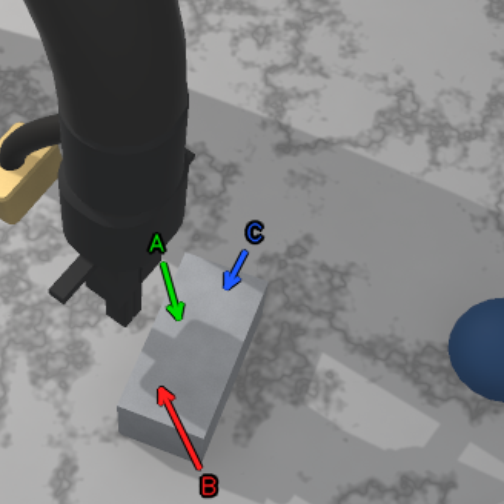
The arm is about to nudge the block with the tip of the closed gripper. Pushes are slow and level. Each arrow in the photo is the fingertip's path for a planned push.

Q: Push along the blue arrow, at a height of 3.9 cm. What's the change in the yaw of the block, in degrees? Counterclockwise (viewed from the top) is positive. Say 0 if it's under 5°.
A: 0

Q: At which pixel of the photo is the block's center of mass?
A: (193, 358)

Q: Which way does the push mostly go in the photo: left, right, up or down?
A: down

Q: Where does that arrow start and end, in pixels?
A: From (244, 252) to (226, 287)
